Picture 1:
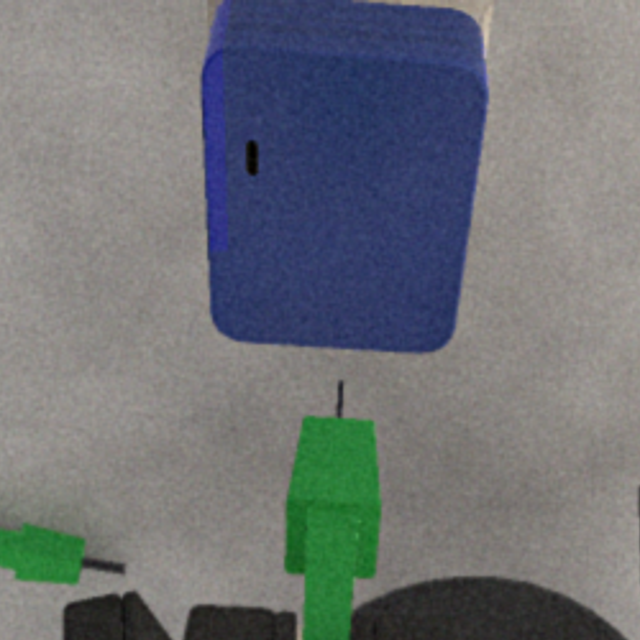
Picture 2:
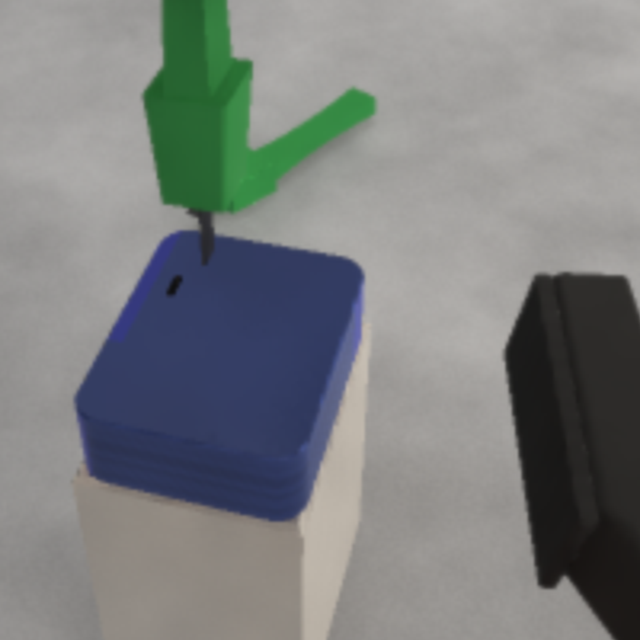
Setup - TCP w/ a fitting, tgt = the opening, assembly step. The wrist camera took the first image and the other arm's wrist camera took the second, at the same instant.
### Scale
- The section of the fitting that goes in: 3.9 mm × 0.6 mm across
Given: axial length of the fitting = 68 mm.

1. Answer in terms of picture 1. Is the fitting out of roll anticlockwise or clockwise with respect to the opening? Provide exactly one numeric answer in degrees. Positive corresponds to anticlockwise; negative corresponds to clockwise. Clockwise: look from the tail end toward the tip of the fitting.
0
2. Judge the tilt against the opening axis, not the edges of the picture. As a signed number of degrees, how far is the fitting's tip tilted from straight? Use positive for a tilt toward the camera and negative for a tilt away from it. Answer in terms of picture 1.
-3°
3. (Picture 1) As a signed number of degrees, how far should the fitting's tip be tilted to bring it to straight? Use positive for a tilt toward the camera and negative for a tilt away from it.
+3°
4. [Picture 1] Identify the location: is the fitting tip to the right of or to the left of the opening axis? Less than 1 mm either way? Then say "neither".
right
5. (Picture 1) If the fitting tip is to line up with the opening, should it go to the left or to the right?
left
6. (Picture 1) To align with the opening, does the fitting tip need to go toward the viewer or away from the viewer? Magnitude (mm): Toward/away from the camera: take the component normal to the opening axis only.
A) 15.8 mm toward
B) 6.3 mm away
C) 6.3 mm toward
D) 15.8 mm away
A
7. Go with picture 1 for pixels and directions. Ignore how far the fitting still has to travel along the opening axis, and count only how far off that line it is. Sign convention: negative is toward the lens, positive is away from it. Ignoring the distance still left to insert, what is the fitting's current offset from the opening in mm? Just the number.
15.8
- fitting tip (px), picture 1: (340, 392)
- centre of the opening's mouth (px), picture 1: (252, 158)
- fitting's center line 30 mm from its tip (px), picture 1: (330, 570)
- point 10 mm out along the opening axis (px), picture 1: (245, 205)
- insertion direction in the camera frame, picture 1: [0.01, -0.77, 0.63]
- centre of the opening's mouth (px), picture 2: (174, 285)
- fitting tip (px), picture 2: (208, 256)
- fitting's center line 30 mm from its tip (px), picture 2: (196, 41)
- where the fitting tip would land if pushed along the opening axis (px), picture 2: (216, 378)
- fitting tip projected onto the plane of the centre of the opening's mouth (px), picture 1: (346, 279)
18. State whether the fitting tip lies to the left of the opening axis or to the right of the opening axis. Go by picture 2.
right
